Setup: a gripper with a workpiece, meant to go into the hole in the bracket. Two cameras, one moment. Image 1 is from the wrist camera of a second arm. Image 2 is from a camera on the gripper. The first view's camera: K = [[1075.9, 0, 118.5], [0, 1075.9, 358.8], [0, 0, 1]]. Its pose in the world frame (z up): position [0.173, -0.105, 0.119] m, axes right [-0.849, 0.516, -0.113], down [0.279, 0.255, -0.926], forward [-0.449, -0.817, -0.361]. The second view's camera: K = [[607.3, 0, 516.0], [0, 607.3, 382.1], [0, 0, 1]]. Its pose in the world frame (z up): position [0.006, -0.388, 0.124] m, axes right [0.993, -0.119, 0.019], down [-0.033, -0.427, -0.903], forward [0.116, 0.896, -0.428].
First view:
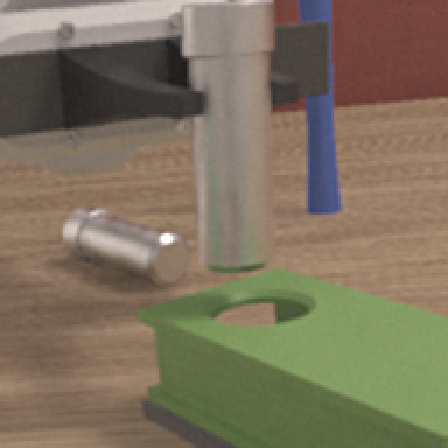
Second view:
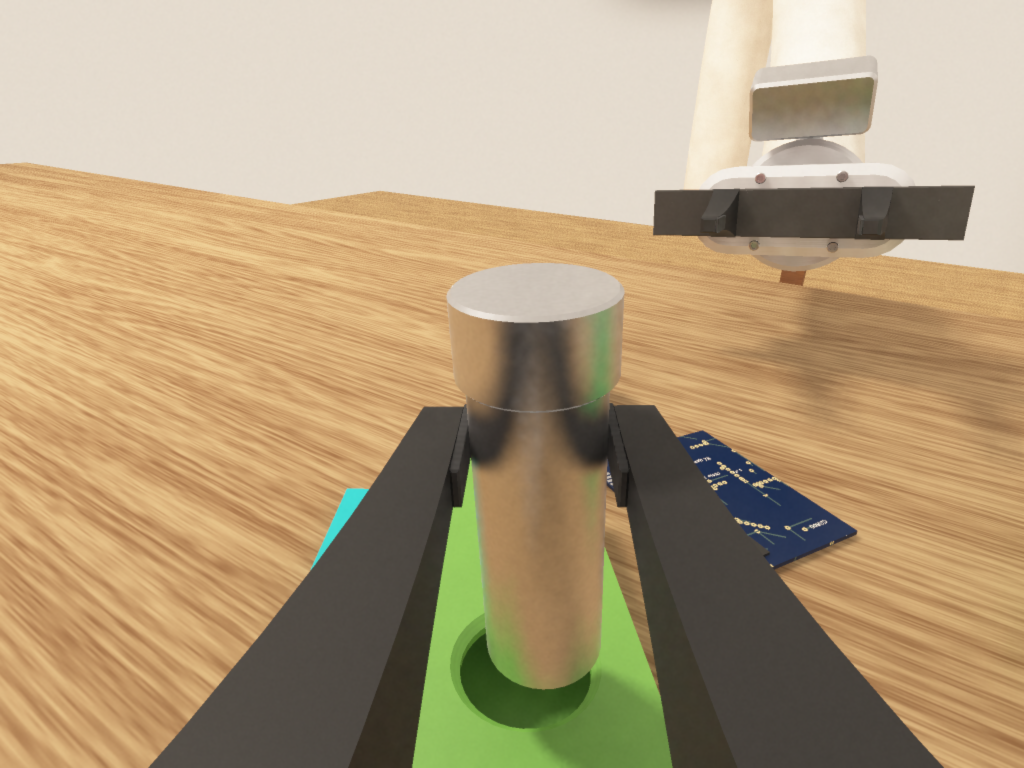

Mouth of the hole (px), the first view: (260, 306)
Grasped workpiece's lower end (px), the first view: (236, 265)
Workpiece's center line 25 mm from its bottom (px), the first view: (232, 165)
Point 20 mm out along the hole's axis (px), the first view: (254, 229)
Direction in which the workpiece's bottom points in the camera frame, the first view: [0.07, 0.95, 0.32]
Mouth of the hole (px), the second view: (525, 660)
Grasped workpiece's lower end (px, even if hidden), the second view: (544, 646)
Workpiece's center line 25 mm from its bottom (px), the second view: (541, 530)
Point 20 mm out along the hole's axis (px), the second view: (528, 577)
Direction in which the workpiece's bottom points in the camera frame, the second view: [0.04, 0.89, 0.45]
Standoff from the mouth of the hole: 10.2 mm
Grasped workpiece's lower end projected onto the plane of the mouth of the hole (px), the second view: (541, 688)
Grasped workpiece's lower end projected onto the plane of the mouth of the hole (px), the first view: (239, 303)

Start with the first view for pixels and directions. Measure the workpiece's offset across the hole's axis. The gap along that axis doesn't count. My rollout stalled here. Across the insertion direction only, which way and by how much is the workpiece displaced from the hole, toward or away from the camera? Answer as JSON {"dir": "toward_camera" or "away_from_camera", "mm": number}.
{"dir": "away_from_camera", "mm": 3.6}

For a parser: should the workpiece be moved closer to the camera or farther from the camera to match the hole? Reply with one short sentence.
It should be moved closer to the camera.

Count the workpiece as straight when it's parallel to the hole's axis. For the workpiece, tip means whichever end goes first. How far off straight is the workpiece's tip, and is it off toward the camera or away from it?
3°, toward the camera

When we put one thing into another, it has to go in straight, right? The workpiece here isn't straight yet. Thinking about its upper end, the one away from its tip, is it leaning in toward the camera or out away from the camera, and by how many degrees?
Out away from the camera, 3 degrees.

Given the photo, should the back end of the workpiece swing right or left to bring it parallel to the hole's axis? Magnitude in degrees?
2 degrees left

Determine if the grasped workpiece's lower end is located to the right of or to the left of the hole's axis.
Left

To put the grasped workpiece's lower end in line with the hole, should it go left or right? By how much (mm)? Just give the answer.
5.2 mm right
